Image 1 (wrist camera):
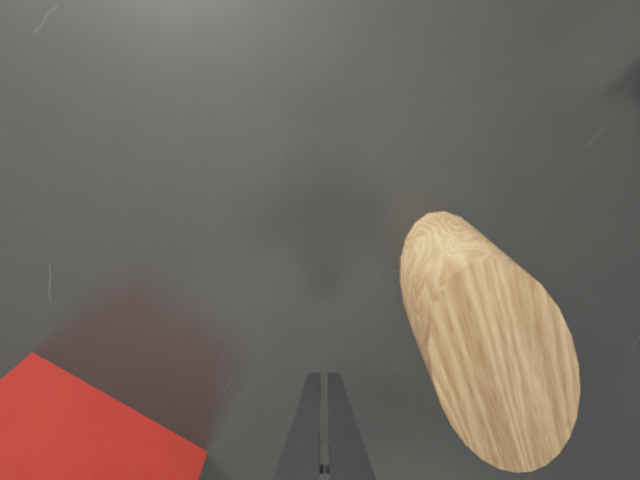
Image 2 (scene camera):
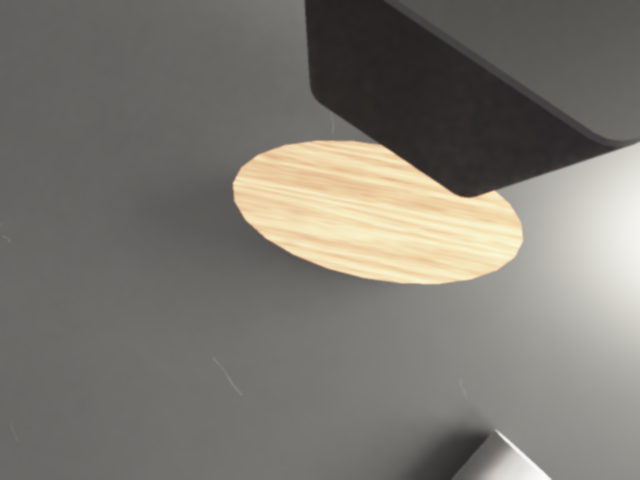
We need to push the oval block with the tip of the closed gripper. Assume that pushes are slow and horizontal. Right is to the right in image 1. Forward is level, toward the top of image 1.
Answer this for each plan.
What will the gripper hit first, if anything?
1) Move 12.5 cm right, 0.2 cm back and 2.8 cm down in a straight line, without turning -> The oval block
